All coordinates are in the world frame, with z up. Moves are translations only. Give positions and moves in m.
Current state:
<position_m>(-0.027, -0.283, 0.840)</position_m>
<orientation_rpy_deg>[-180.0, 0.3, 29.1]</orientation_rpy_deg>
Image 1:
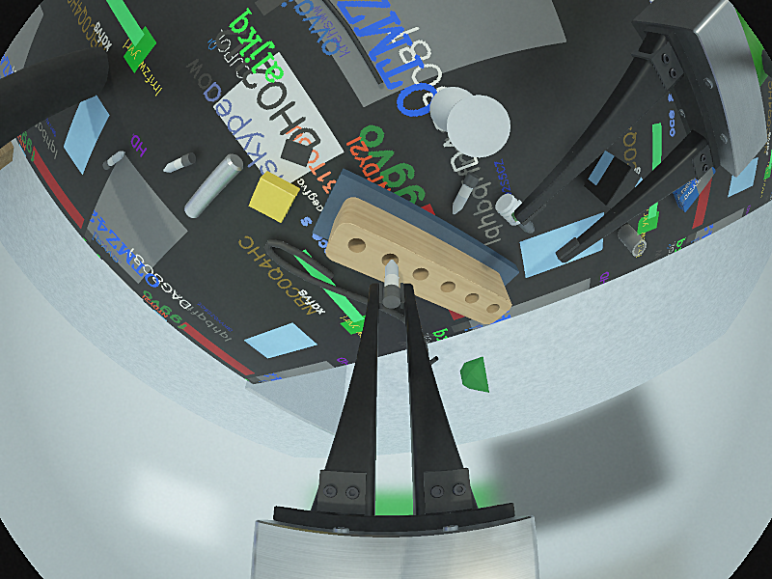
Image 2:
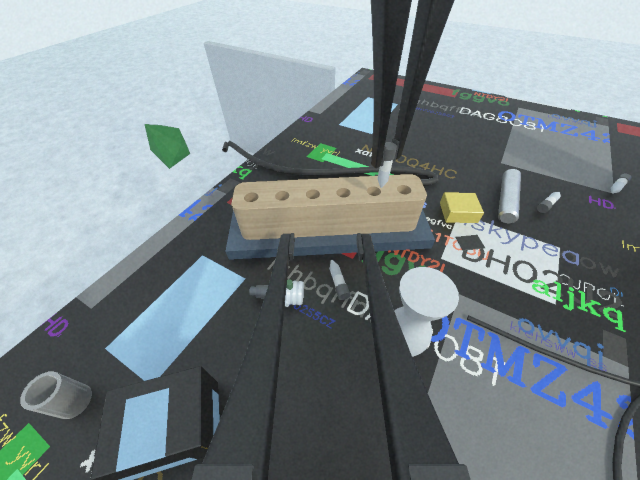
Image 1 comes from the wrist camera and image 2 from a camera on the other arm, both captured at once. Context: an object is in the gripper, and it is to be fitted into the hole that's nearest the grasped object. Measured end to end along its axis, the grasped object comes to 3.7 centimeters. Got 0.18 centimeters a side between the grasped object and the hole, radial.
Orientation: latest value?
[-180.0, 0.3, 29.1]
